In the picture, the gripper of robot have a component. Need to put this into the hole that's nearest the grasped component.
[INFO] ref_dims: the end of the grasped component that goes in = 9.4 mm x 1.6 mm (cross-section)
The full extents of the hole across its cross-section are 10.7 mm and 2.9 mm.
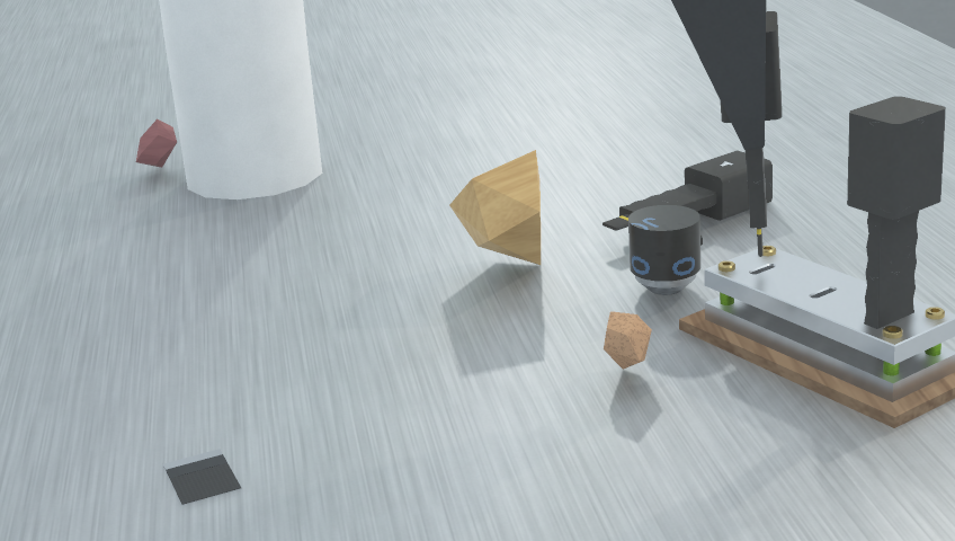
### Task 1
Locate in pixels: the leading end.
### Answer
(760, 251)
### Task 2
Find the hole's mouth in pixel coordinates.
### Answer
(762, 268)
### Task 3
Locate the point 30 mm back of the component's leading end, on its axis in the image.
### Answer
(755, 171)
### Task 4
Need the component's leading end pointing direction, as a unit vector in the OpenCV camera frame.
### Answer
[0.14, 0.90, 0.42]
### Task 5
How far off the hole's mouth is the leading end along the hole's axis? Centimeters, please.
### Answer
0.6 cm
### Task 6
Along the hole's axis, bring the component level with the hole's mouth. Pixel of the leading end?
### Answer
(760, 265)
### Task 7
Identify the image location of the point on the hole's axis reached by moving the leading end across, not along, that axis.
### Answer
(762, 254)
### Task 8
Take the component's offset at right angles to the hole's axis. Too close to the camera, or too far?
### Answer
Too far.
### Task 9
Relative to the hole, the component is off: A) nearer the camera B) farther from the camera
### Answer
B
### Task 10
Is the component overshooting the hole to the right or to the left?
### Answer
left
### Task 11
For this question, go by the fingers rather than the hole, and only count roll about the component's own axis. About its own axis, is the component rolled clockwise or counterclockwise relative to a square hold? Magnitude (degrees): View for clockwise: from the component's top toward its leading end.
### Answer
0°
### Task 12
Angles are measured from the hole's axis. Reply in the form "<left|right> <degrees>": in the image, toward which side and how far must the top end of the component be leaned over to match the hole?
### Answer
right 3
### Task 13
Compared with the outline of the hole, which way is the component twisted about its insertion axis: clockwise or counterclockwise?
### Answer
It's twisted counterclockwise.
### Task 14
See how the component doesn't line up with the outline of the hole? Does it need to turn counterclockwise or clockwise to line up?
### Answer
clockwise
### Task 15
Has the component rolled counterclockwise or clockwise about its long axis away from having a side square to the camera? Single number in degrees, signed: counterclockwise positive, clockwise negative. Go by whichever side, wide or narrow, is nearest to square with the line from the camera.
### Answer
-2
